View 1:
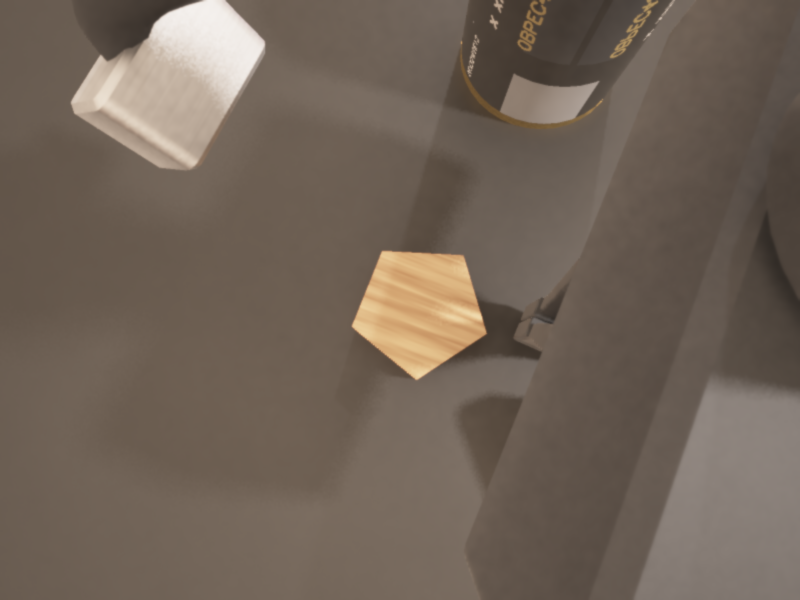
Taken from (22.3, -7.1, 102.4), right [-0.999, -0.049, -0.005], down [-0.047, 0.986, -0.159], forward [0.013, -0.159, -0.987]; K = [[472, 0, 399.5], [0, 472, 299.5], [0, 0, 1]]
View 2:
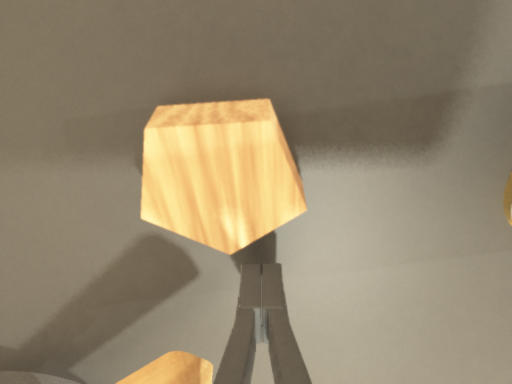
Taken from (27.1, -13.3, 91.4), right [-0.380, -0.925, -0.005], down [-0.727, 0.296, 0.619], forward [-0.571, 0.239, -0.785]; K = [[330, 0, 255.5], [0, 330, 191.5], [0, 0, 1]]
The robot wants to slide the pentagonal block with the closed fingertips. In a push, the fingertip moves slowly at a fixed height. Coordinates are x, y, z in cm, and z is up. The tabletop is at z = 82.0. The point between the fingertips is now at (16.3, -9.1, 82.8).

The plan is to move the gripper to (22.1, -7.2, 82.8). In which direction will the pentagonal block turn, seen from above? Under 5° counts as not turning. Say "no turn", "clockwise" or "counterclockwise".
clockwise

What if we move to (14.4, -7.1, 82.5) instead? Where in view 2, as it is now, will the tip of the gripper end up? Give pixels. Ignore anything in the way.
(237, 308)
